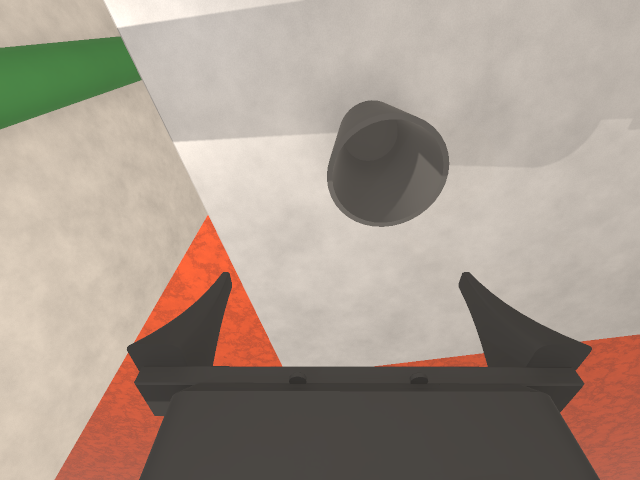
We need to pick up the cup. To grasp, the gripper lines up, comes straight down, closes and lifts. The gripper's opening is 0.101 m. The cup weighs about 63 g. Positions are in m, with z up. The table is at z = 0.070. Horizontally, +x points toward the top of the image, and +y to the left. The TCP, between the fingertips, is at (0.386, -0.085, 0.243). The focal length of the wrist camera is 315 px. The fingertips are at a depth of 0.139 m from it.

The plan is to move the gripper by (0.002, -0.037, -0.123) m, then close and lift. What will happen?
It's held firmly, and lifts cleanly.

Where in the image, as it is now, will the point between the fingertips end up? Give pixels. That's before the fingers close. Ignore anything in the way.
(384, 166)

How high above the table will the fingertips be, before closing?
0.050 m

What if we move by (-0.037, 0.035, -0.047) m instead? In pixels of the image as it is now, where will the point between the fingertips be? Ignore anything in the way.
(282, 272)

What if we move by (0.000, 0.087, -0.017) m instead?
(164, 254)

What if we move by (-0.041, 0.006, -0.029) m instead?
(329, 296)

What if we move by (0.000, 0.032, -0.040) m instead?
(281, 229)
